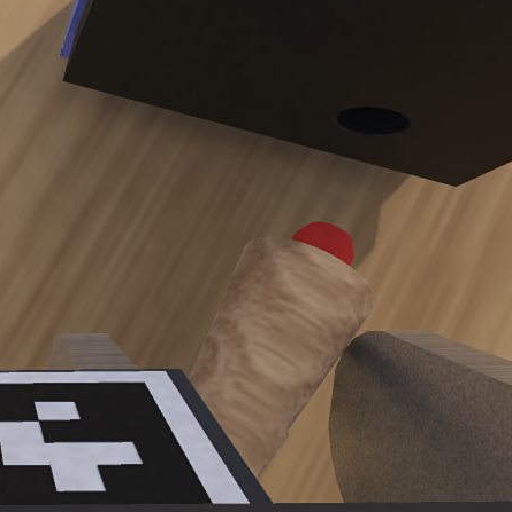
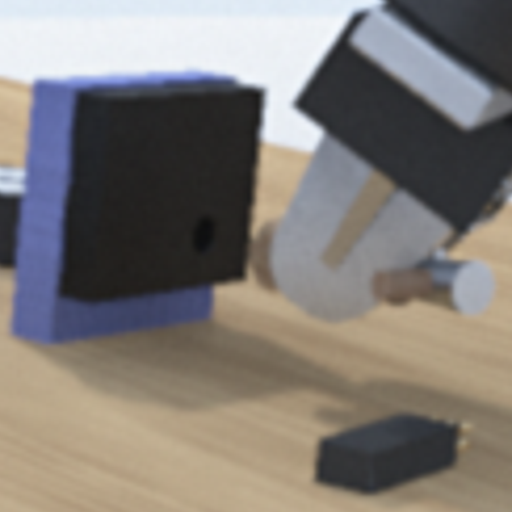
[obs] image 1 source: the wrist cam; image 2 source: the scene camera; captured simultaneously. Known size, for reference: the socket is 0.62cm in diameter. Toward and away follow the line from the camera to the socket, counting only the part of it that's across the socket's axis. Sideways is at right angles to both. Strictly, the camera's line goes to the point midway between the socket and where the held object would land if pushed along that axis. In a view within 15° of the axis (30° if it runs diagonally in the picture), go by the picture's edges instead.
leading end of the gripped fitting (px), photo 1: (329, 235)
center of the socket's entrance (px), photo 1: (371, 122)
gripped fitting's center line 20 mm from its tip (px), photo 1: (230, 416)
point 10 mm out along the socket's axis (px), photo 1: (354, 219)
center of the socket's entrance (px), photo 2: (205, 235)
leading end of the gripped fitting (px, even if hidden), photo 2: (260, 251)
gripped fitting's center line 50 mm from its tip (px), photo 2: (472, 287)
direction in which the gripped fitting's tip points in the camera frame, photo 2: [-0.55, -0.17, 0.82]
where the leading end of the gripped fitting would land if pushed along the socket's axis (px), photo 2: (198, 238)
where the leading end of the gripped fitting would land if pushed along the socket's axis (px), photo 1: (350, 119)

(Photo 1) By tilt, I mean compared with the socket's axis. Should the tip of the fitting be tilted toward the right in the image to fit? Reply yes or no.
no

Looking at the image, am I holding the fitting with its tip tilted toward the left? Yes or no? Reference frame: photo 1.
No

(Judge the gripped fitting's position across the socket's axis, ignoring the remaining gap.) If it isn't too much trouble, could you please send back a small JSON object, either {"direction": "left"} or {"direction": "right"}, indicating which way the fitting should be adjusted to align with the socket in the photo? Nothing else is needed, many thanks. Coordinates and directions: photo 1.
{"direction": "right"}

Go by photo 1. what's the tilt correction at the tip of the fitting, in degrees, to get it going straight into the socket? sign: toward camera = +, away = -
+12°

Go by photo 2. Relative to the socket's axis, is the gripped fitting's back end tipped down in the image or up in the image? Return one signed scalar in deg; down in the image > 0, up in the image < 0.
-1
